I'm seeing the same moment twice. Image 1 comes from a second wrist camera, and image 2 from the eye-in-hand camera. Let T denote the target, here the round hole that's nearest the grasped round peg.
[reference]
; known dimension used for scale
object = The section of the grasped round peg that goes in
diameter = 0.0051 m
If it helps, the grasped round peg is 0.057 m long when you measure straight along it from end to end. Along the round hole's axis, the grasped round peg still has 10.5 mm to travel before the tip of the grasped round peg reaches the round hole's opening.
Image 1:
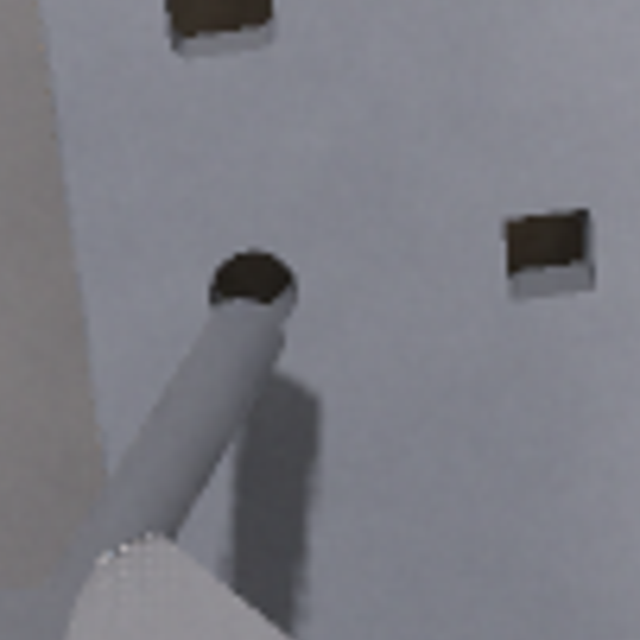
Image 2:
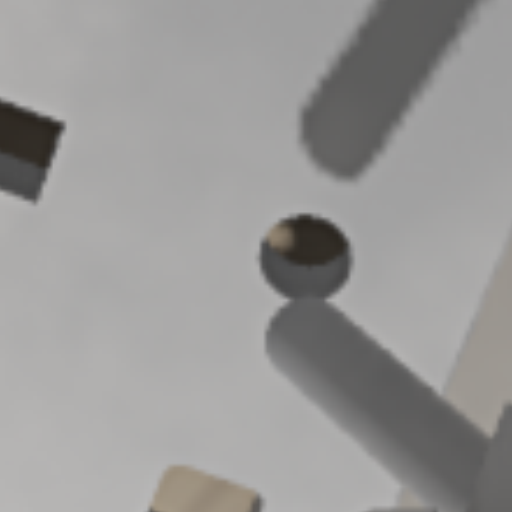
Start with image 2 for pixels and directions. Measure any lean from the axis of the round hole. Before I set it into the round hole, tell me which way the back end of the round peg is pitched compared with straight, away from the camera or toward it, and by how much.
Toward the camera by 5.0°
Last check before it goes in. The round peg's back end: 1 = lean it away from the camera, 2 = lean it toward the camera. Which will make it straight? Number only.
1
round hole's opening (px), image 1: (253, 293)
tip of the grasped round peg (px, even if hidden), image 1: (248, 330)
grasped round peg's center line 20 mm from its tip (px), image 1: (147, 498)
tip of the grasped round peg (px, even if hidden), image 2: (301, 334)
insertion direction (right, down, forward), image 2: [-0.05, -0.44, 0.90]
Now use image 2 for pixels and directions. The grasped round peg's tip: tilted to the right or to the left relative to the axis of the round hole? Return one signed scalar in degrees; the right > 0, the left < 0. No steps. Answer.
-21.2
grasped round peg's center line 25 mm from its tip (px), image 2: (461, 475)
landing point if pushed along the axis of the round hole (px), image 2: (307, 273)
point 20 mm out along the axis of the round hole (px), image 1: (259, 390)
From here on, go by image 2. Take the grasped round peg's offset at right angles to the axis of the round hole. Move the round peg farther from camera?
No
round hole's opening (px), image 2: (305, 258)
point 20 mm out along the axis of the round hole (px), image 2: (294, 380)
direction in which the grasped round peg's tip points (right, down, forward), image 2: [-0.42, -0.37, 0.83]
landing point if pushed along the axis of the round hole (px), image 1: (245, 282)
